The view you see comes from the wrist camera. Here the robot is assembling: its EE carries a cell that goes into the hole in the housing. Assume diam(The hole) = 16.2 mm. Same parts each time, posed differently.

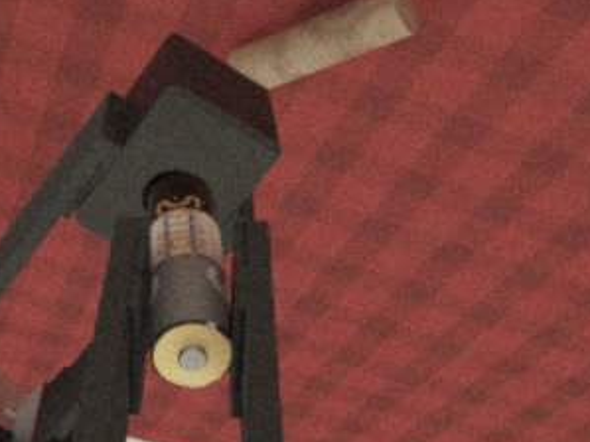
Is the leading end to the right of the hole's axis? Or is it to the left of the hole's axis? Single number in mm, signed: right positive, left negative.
1

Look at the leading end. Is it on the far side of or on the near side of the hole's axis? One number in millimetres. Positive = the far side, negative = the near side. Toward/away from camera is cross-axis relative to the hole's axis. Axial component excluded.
-16

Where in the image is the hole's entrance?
(174, 198)

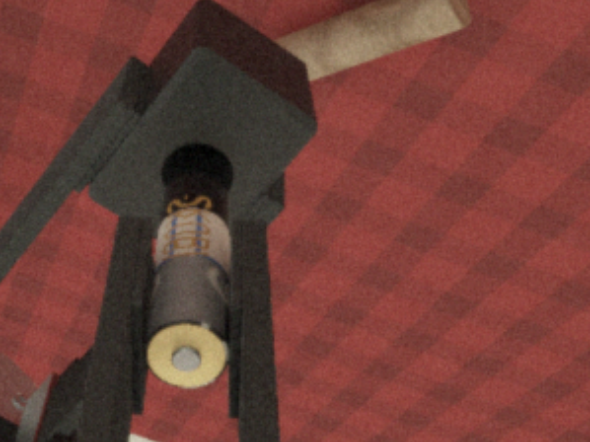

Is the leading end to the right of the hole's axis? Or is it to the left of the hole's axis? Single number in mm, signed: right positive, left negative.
0

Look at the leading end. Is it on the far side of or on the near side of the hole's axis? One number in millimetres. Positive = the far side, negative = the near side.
0

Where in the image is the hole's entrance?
(197, 175)

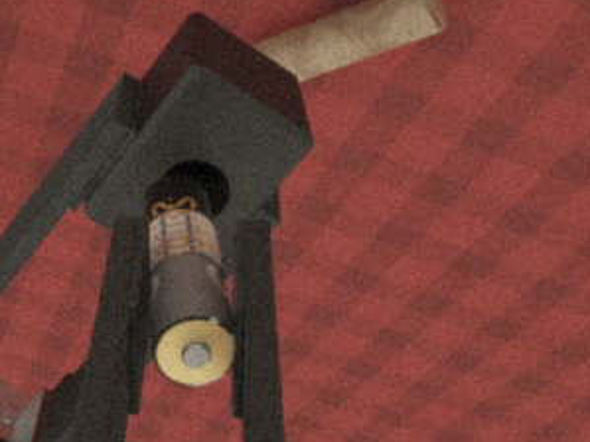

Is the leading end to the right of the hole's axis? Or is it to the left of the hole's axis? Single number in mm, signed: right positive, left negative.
-4

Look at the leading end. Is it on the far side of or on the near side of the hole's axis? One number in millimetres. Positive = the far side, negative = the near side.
-3

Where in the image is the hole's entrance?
(193, 192)

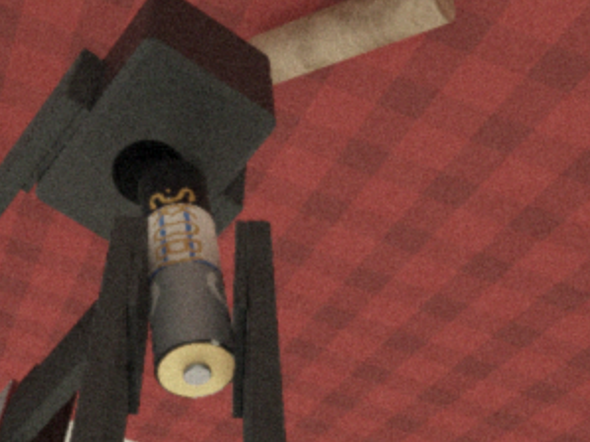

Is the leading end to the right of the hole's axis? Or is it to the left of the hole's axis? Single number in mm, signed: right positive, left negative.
5

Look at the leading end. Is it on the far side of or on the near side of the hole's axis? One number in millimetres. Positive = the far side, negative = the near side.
1

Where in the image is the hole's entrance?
(149, 173)

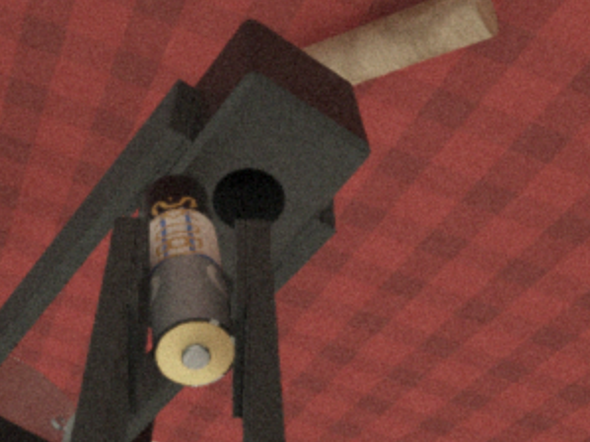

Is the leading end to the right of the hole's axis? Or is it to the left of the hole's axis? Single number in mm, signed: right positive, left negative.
-16

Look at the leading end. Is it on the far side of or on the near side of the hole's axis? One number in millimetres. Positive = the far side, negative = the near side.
-4

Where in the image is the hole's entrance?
(248, 200)

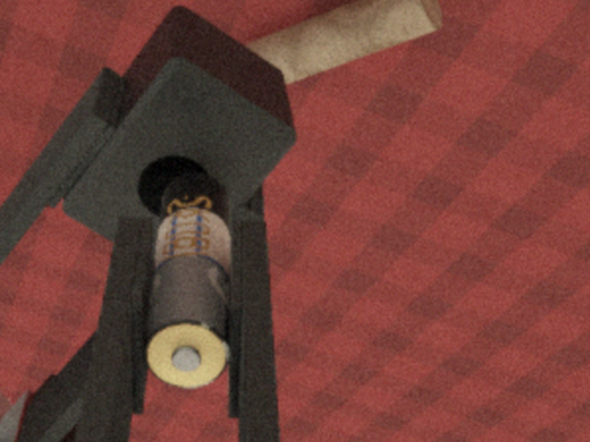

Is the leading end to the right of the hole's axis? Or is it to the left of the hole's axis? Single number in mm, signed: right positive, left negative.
5

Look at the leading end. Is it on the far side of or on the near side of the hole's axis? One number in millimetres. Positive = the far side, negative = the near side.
0

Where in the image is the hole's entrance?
(174, 188)

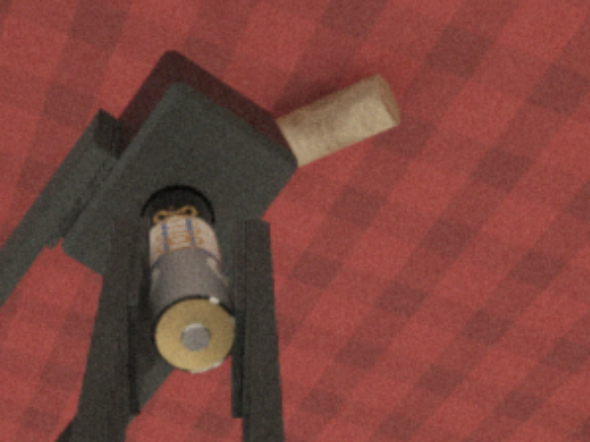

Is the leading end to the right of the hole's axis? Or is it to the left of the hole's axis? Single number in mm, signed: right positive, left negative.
0

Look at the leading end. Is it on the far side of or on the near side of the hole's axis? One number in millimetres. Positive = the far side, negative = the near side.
0

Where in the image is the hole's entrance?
(177, 219)

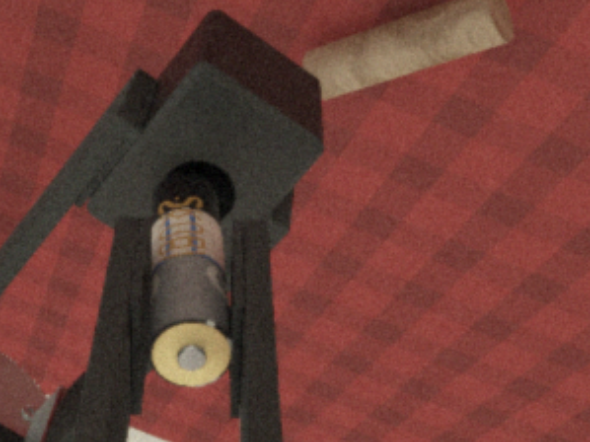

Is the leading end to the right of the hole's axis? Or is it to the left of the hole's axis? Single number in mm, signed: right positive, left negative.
-3

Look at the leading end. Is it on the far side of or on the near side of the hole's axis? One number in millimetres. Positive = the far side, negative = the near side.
0

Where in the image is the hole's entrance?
(198, 193)
